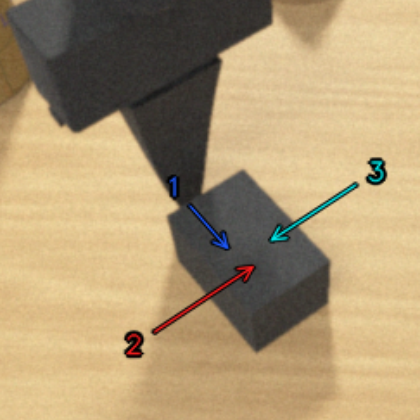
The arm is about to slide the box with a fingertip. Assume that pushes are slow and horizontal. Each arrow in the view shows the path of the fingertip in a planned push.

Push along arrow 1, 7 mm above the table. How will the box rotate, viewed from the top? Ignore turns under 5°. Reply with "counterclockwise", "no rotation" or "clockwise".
no rotation
